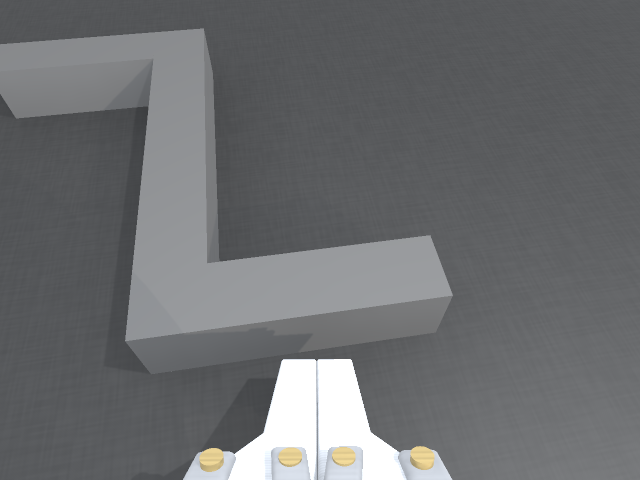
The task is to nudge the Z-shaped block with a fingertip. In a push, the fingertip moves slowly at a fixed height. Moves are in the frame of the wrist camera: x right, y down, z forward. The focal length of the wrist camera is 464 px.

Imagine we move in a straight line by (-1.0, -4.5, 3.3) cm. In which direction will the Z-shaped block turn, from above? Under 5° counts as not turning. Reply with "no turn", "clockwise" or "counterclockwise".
counterclockwise

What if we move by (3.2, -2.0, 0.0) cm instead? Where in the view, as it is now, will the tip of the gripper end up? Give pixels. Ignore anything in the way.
(430, 320)

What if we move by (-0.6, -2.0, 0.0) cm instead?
(294, 318)

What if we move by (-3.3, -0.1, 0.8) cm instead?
(205, 377)

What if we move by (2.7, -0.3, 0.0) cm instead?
(412, 379)

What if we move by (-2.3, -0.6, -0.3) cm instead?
(233, 370)

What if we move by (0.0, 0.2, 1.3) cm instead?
(317, 382)
